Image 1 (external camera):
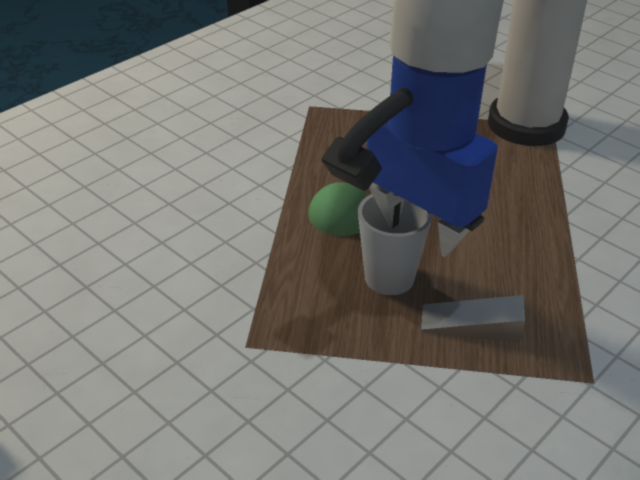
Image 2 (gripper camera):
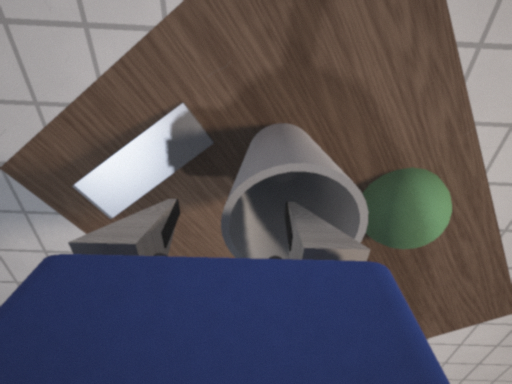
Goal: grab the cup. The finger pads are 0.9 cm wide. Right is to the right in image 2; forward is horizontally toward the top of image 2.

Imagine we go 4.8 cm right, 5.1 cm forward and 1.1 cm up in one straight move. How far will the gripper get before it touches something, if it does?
About 1.9 cm
